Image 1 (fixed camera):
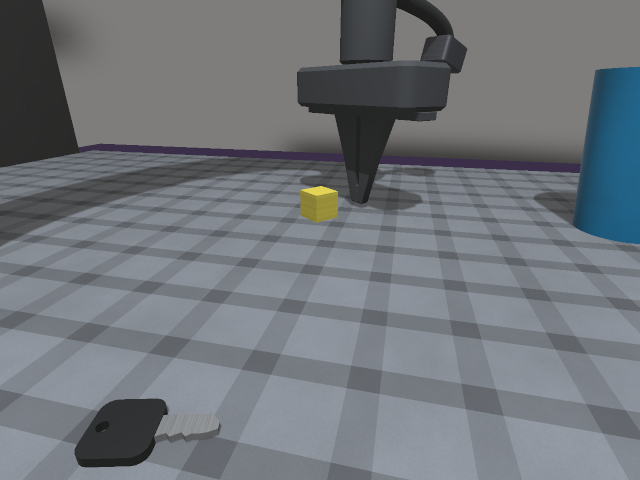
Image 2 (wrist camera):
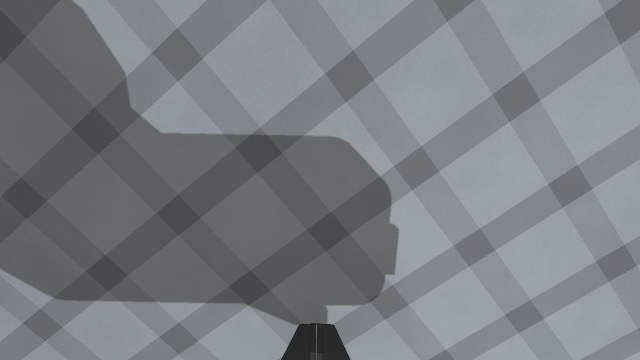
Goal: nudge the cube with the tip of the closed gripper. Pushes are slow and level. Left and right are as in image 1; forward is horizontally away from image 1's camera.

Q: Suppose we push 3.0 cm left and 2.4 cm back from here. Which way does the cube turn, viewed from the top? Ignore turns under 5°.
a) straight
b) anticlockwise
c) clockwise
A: a
